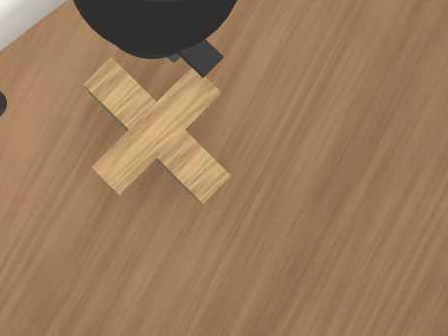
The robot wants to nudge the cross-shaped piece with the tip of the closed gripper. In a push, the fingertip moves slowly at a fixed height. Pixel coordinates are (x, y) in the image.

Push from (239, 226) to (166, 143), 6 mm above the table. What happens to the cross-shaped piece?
It slides along with almost no turn.
